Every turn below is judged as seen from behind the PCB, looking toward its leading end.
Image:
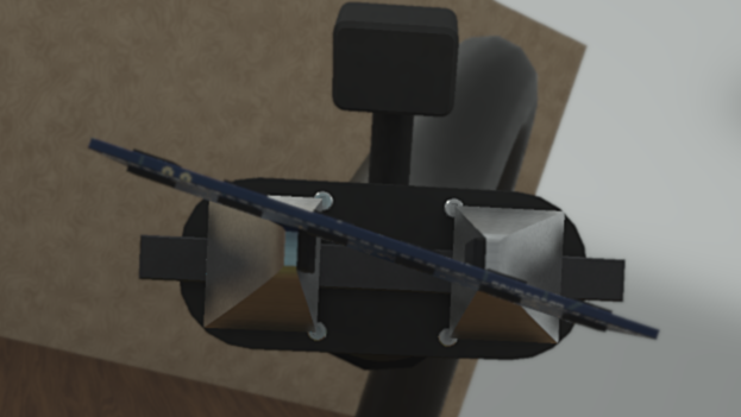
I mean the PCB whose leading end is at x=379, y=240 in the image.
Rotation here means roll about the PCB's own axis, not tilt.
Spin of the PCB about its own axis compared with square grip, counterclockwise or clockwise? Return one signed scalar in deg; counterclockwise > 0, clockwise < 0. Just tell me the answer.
+16
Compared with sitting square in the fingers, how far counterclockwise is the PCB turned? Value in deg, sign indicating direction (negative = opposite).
+16
